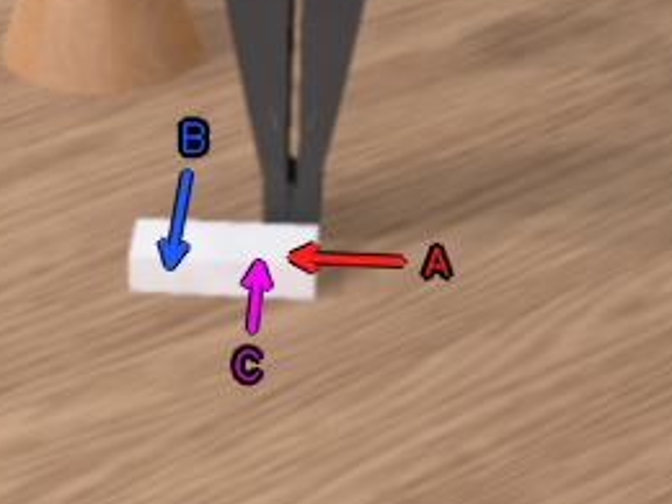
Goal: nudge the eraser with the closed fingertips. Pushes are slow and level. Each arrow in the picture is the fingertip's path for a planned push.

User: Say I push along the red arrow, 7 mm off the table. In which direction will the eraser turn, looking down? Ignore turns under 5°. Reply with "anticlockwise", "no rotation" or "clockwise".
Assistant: no rotation
